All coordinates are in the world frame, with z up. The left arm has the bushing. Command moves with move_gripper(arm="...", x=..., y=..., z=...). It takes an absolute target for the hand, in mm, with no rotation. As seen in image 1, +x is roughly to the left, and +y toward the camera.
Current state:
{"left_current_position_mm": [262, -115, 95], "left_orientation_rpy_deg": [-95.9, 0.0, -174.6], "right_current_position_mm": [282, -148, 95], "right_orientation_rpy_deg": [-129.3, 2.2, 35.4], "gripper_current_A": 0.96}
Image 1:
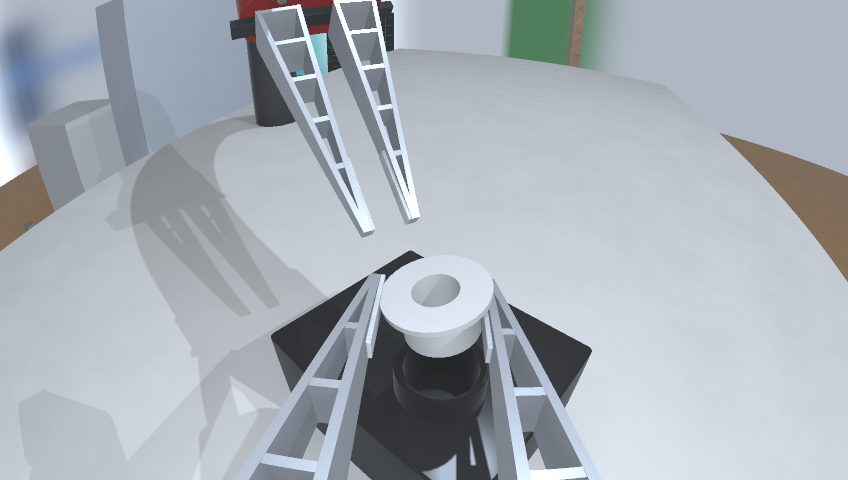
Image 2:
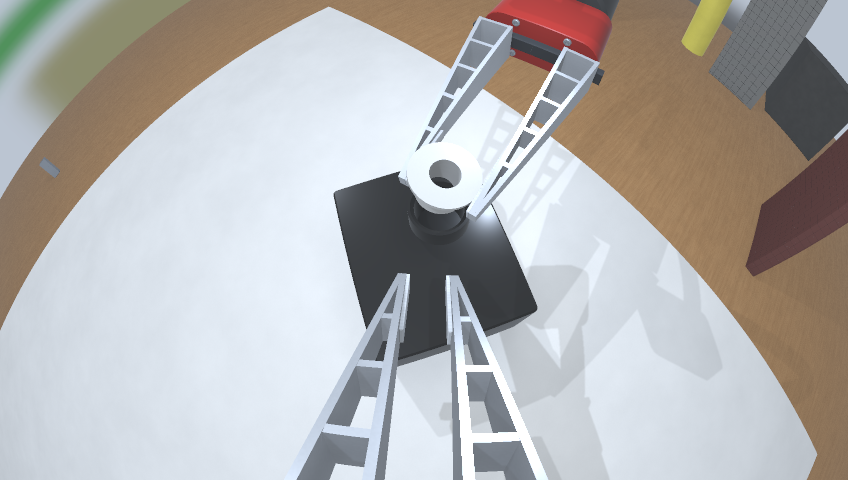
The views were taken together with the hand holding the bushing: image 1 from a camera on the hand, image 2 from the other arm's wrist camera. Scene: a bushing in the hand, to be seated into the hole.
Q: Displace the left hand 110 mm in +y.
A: move_gripper(arm="left", x=262, y=-5, z=95)

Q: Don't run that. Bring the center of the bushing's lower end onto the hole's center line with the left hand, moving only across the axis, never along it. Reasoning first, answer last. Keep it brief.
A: Now at [262, -115, 95]
Move by [-1, 1, 0]
x: 262 - 1 = 261
y: -115 + 1 = -114
z: 95 + 0 = 95
Answer: move_gripper(arm="left", x=261, y=-114, z=95)

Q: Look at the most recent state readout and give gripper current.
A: 0.96 A
